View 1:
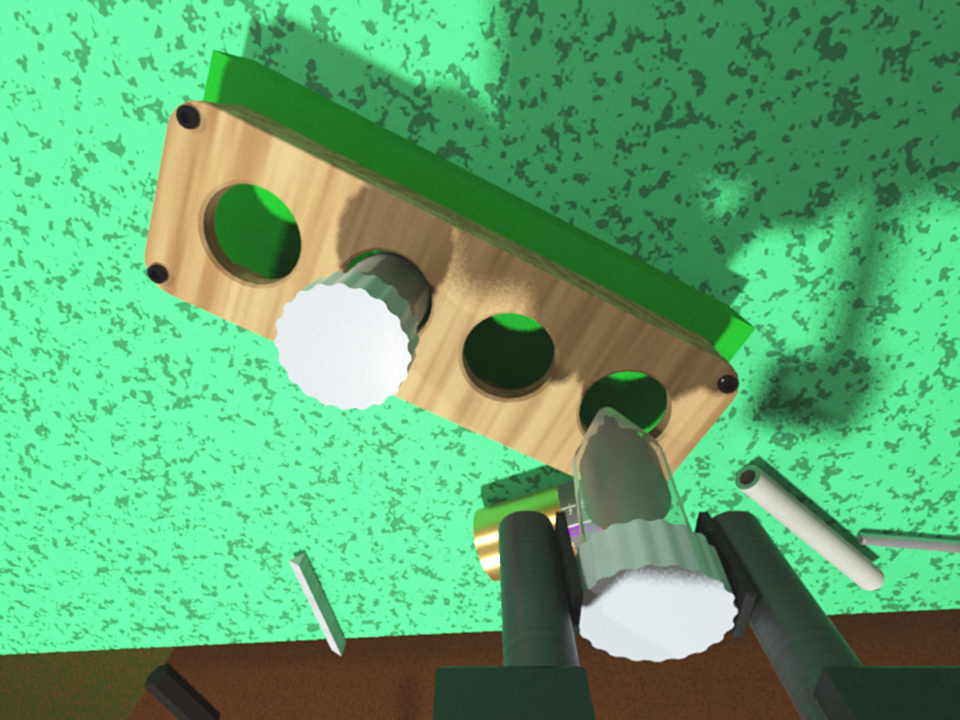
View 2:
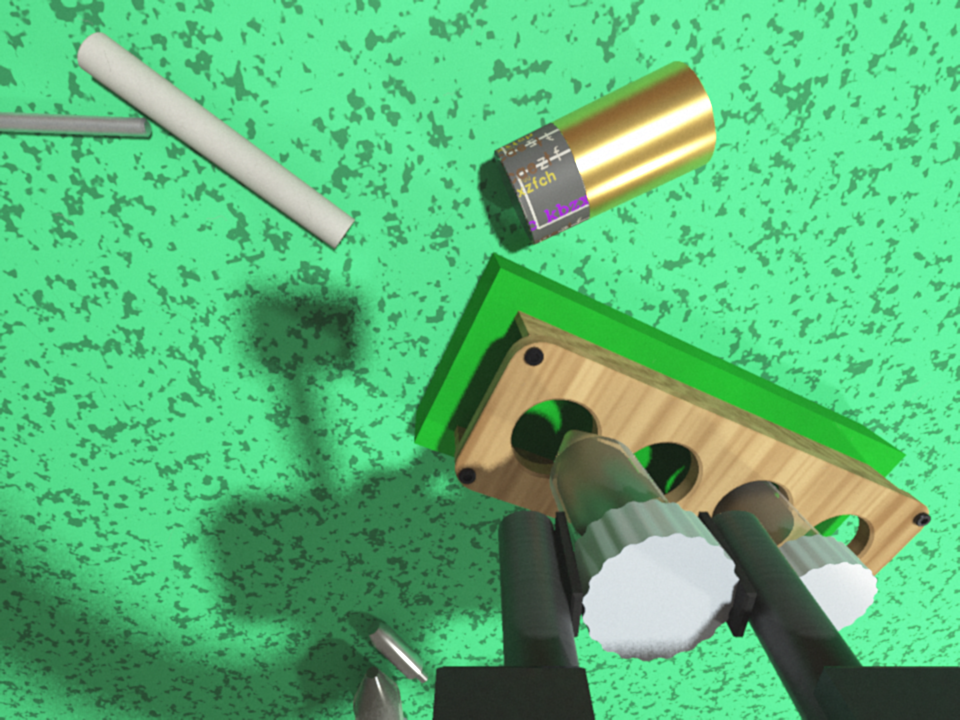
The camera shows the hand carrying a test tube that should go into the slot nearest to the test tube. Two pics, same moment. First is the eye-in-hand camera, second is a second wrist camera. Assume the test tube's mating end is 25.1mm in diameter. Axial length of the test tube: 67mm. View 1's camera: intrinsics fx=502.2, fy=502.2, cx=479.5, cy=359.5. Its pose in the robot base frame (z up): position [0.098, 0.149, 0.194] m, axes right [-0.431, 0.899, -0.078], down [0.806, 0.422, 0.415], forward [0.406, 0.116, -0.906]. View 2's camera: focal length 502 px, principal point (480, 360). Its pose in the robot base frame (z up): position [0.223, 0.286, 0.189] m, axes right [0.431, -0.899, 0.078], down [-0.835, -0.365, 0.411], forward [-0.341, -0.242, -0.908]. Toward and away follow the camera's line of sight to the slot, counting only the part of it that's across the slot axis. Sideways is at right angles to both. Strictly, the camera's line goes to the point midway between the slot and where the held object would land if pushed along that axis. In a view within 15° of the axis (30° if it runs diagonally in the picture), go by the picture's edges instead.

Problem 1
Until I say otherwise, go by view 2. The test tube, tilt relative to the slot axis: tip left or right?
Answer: Left

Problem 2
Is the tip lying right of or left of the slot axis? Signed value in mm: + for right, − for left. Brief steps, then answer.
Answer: Tip at (573, 438), slot at (555, 439)
Gap along the axis ≈ 0.4 mm
Pushed straight in, it lands at (572, 437)
Its miss has a component of 17.2 px right
Scale that way ≈ 3.11 px/mm
Offset = 17.2 / 3.11 = 5.5 mm
Answer: 5.5

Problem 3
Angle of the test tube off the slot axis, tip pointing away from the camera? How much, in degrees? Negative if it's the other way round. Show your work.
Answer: If it were straight, the test tube would be seen about 36° from end-on
It's seen about 31° from end-on
Its back end leans 36 - 31 = 5° toward the camera, so its tip points away from the camera
Answer: 5
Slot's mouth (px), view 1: (625, 414)
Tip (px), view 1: (606, 415)
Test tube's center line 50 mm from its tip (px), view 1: (637, 545)
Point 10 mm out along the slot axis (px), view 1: (631, 431)
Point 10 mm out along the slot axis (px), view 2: (562, 458)
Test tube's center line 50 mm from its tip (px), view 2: (629, 541)
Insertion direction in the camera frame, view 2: [-0.08, -0.41, 0.91]
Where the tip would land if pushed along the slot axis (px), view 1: (606, 414)

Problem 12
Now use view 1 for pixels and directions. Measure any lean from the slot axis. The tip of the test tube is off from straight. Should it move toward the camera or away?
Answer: away

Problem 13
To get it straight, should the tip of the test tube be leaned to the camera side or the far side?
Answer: Lean it 5° to the far side.
